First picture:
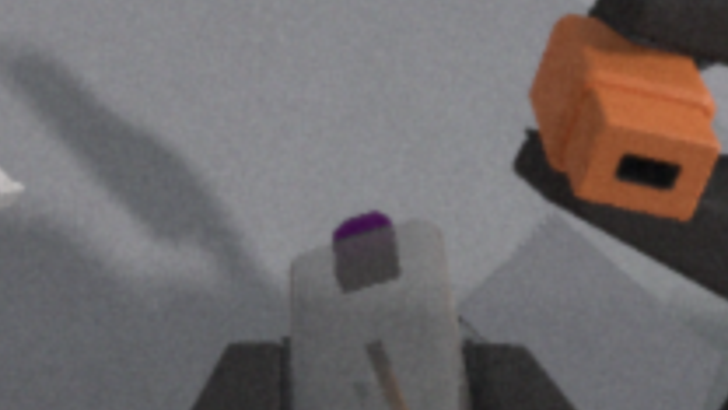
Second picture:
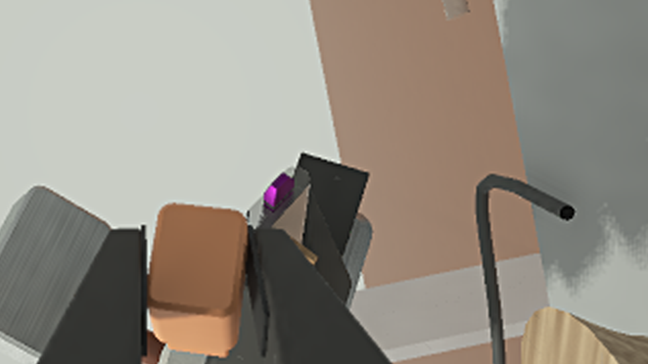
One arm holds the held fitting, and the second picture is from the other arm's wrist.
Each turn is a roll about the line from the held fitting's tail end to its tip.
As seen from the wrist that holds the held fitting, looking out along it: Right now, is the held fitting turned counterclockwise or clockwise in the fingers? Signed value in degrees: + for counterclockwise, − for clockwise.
+20.2
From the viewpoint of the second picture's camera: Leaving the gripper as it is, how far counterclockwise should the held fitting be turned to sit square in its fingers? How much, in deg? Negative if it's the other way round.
+20.2
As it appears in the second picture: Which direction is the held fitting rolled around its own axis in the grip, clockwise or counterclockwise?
Clockwise
